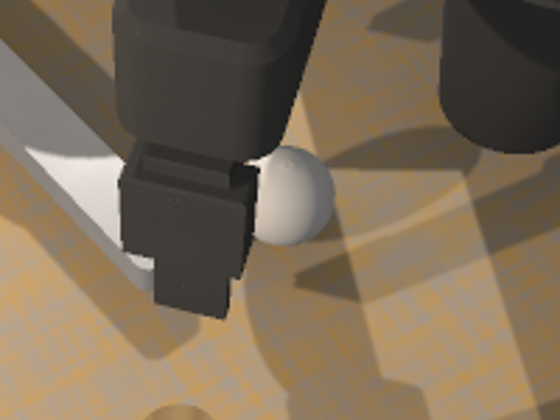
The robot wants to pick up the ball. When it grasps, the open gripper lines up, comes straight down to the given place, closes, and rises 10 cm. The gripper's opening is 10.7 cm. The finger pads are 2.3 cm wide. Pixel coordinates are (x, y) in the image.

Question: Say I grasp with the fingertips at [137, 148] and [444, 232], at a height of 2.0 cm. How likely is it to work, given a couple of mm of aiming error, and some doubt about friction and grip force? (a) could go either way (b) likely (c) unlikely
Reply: b
